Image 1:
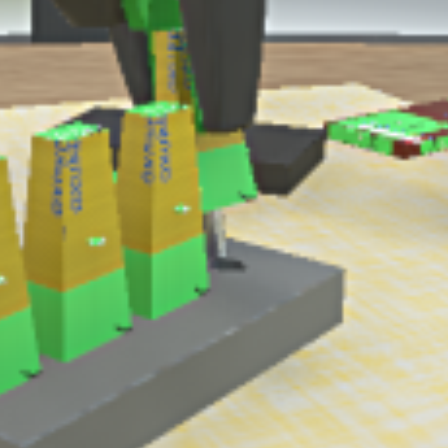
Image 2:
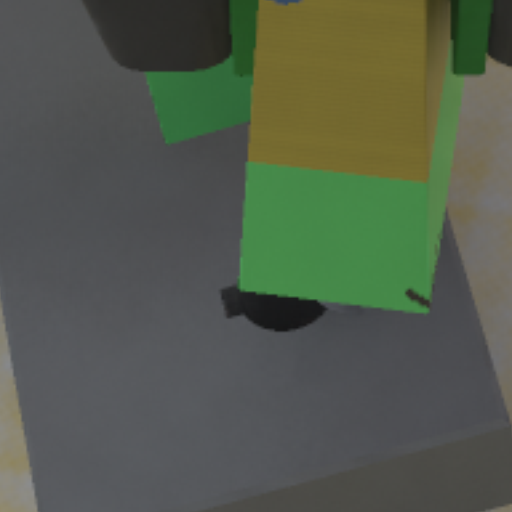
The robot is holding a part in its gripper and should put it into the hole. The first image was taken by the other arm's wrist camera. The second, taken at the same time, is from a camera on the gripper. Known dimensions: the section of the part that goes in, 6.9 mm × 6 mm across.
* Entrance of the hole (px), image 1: (227, 264)
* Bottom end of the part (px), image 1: (213, 255)
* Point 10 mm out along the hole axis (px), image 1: (228, 216)
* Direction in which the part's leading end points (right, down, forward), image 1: [0.10, 0.97, 0.24]
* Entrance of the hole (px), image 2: (286, 286)
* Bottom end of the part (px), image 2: (351, 277)
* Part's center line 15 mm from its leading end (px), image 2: (354, 140)
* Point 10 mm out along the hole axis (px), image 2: (257, 206)
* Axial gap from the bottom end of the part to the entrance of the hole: 1 mm
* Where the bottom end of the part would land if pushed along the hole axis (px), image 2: (353, 282)
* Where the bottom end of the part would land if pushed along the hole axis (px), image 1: (212, 258)
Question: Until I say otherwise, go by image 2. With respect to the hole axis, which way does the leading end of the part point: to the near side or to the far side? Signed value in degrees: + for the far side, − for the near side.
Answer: 0
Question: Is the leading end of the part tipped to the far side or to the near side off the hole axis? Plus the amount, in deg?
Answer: 0 deg
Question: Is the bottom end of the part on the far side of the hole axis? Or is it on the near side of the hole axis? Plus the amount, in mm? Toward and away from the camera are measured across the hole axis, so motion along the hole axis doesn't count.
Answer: 1 mm to the near side
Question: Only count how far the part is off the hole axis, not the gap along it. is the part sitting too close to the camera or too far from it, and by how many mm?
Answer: too close to the camera, 1 mm
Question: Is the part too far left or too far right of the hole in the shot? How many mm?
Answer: Right, 4 mm
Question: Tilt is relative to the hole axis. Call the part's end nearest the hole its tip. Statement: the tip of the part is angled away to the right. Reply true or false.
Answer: false
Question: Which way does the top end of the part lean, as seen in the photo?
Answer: Right
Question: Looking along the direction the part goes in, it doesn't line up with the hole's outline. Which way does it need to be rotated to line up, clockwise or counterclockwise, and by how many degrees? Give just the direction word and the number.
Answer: counterclockwise 21
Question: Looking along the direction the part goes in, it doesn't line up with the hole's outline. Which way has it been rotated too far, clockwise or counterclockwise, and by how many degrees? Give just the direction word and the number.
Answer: clockwise 21
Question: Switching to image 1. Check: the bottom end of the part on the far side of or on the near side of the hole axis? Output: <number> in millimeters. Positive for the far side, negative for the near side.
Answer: 3
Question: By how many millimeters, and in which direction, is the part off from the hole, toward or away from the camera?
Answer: 3 mm away from the camera
